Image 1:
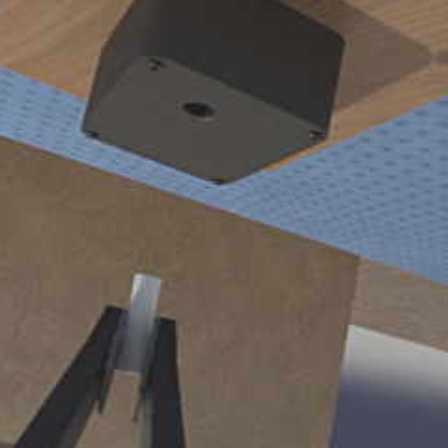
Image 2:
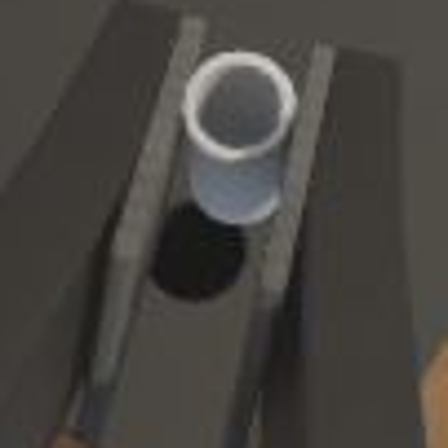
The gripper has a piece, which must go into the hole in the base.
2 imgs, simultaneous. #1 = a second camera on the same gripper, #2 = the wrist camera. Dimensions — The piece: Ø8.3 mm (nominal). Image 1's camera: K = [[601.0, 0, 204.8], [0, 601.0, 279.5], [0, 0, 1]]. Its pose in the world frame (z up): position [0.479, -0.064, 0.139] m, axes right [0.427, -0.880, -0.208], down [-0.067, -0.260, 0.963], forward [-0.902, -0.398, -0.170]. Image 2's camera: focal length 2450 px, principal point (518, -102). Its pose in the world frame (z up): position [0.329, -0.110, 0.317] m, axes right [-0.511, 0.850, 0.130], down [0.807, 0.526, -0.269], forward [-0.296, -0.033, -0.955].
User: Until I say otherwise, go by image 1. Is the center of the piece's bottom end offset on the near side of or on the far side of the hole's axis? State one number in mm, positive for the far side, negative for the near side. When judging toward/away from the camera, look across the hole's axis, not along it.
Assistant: -0.5

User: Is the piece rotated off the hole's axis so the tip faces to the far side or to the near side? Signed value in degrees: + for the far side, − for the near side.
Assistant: -0.2

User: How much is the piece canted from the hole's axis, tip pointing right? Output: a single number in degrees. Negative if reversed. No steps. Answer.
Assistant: -1.3
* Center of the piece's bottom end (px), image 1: (148, 277)
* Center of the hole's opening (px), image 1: (199, 110)
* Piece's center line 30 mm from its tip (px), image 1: (129, 371)
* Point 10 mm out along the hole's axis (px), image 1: (192, 138)
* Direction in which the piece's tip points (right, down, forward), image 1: [0.19, -0.97, 0.16]
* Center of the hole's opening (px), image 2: (194, 250)
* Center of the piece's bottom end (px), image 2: (238, 175)
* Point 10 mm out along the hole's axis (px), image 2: (194, 237)
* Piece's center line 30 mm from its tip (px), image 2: (238, 107)
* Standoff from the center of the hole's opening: 59.3 mm
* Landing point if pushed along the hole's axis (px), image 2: (227, 263)
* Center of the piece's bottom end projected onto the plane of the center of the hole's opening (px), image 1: (188, 107)

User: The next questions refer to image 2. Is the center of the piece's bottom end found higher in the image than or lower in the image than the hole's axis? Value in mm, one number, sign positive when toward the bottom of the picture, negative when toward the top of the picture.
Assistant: 1.3

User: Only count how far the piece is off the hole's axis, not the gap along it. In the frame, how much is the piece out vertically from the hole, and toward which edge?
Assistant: 1.3 mm, toward the bottom edge
